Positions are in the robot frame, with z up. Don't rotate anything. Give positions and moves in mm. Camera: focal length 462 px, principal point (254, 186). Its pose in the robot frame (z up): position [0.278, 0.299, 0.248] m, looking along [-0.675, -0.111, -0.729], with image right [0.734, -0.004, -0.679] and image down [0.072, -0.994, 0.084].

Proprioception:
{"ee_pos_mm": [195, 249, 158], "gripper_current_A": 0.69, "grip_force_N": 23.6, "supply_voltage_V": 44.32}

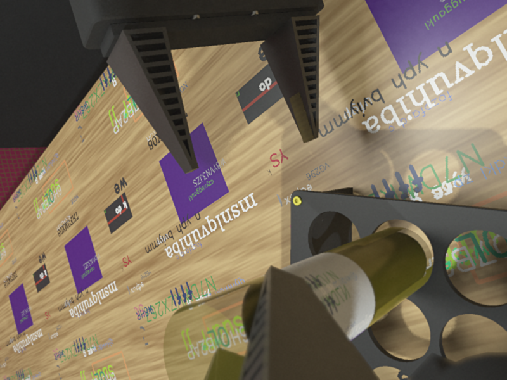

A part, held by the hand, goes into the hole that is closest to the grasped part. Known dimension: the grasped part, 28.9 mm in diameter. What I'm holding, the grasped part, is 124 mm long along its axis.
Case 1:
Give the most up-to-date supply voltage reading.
44.32 V

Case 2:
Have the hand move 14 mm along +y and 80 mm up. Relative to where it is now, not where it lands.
[0, 14, 80]

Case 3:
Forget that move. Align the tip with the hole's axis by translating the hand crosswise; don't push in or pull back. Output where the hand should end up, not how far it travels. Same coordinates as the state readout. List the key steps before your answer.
Now at [195, 249, 158]
Move by [-2, 1, 0]
x: 195 - 2 = 193
y: 249 + 1 = 250
z: 158 + 0 = 158
=> [193, 250, 158]
